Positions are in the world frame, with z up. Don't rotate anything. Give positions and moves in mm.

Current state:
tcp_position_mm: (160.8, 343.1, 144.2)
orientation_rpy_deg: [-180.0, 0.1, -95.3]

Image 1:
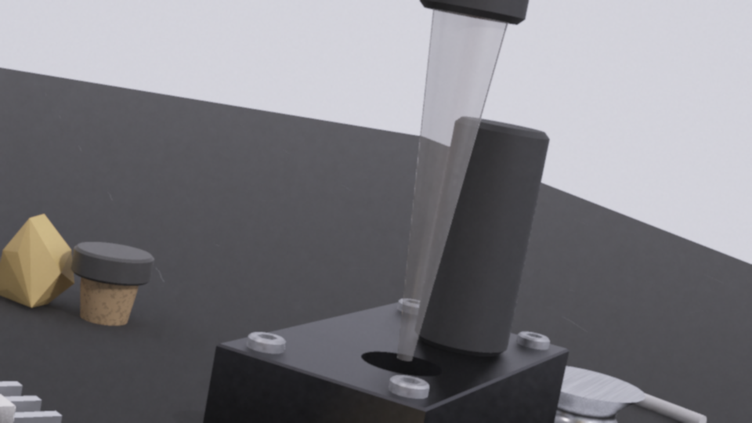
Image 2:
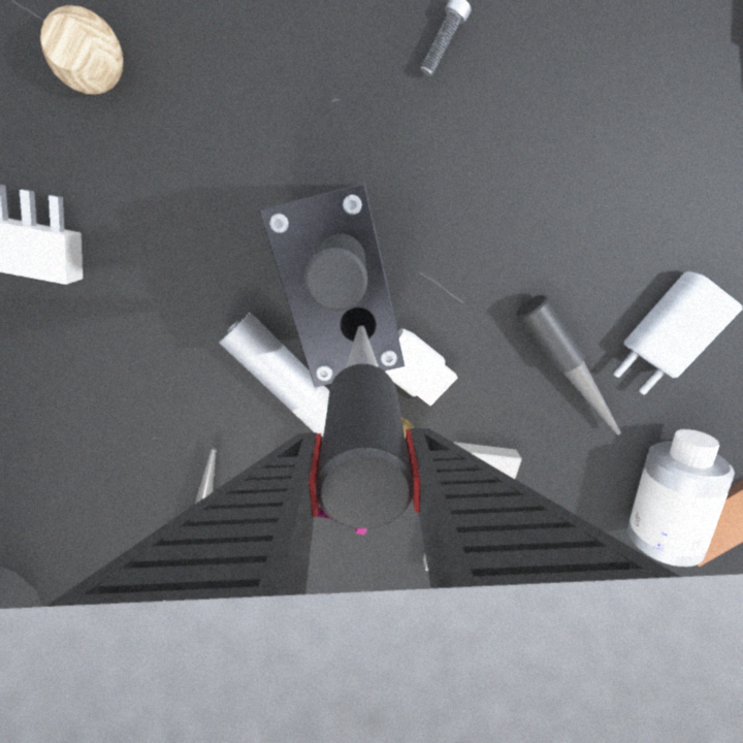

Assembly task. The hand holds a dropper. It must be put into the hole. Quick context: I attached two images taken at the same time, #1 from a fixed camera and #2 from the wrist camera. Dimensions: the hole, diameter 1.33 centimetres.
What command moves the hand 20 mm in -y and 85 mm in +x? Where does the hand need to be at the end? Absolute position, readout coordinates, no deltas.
(245.8, 323.1, 144.2)
